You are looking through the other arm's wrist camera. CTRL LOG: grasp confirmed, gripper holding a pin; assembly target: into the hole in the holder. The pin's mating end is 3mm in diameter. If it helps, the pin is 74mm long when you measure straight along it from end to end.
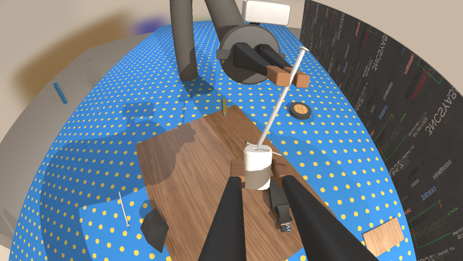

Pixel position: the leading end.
[257, 148]

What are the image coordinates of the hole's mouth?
[256, 148]

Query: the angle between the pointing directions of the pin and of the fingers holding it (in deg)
84

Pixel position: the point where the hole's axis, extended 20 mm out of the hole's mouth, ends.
[257, 120]

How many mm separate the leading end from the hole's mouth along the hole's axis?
0 mm

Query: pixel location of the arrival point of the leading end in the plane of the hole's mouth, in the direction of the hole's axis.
[257, 148]

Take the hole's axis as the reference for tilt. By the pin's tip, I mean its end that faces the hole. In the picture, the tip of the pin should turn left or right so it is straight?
right

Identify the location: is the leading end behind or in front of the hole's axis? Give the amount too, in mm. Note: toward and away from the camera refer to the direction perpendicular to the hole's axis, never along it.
Unclear from this view: probably between 7 mm in front and 3 mm behind. I'd look again from closer, or from another side.

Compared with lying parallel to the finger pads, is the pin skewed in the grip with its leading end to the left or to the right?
Left
